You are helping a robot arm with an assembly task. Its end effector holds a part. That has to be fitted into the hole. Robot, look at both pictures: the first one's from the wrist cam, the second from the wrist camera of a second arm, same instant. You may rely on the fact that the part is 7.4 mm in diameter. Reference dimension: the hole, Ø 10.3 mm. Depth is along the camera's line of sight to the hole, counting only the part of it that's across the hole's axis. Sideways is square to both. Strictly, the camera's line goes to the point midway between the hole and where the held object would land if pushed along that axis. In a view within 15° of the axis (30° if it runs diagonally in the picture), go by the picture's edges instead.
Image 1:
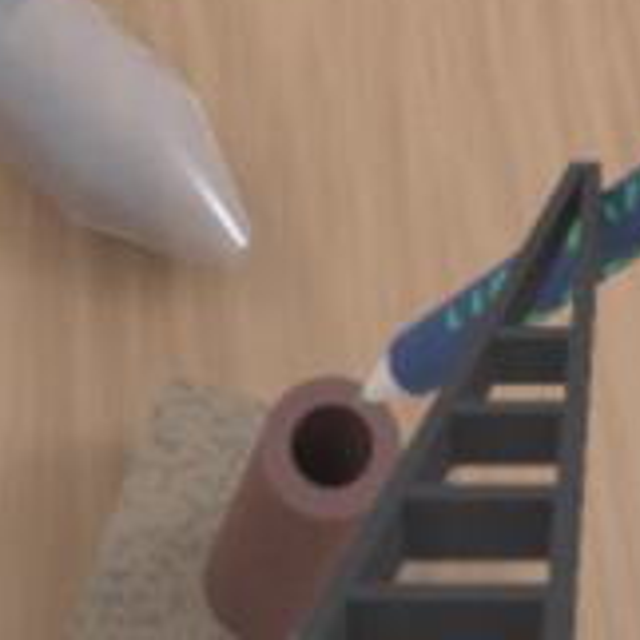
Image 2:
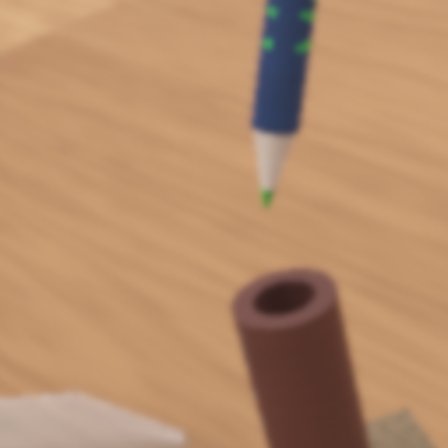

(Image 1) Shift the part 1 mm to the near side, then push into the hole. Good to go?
Not yet. That move goes the wrong way. Swing the part's upper end 18 degrees left and 8 degrees to the near side, pivoting on its leading end. Move the part 1 mm to the far side. Then slide it straight in.
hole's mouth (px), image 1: (332, 445)
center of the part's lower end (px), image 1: (358, 401)
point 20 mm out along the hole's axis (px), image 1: (366, 378)
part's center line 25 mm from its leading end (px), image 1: (479, 320)
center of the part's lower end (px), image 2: (266, 207)
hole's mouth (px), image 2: (284, 297)
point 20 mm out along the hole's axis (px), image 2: (259, 185)
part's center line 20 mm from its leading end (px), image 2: (281, 76)
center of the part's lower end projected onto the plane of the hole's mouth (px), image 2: (287, 301)
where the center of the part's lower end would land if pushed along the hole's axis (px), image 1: (329, 458)

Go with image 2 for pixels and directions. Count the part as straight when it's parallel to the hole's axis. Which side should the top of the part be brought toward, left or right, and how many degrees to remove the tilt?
Left, 18°

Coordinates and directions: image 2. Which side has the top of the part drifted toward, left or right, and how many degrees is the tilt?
Right, 18°
